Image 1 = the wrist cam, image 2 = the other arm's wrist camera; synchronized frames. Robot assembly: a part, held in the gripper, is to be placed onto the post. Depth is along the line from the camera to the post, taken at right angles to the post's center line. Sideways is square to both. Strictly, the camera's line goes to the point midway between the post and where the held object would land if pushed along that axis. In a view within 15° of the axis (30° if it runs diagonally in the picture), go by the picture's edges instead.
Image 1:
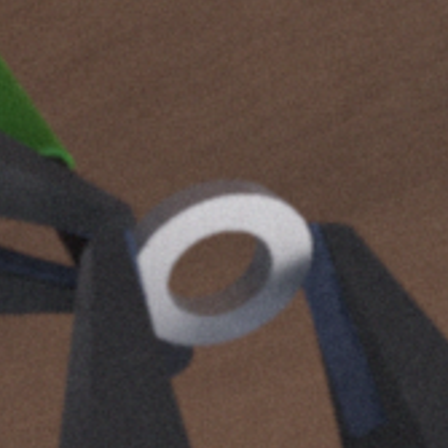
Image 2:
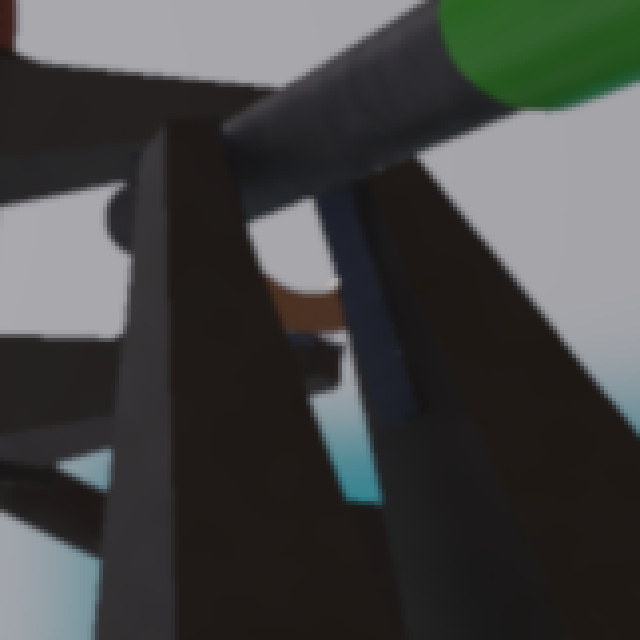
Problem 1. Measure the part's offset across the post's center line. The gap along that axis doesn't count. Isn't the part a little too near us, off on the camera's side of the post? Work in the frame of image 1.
Yes
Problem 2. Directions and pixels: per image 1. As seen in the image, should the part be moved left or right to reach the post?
Left
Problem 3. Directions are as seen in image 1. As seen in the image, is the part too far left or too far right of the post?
Too far right
